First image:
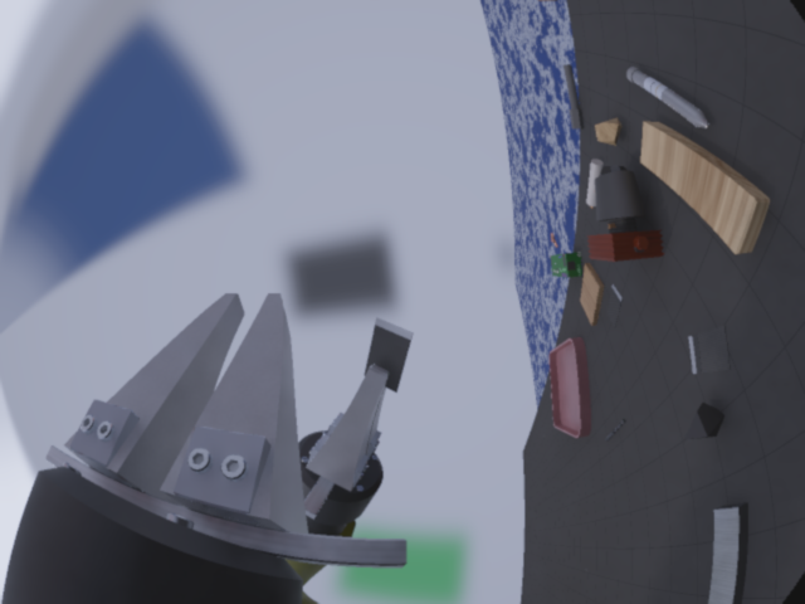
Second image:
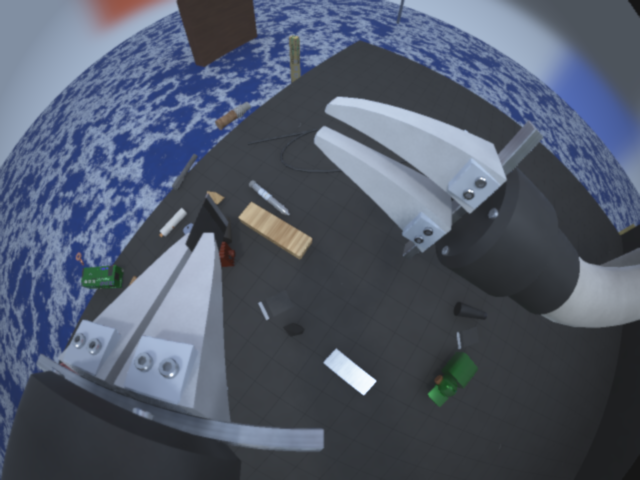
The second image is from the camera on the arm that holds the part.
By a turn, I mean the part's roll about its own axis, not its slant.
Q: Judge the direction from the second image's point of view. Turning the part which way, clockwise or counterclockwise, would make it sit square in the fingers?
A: clockwise

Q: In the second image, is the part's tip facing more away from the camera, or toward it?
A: away

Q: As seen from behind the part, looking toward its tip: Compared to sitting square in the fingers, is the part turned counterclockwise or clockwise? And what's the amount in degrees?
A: counterclockwise, 17°

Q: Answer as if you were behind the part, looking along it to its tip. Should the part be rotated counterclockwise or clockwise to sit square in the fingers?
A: clockwise

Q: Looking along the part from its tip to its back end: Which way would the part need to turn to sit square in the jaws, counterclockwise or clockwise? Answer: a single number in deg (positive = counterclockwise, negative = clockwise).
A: 17
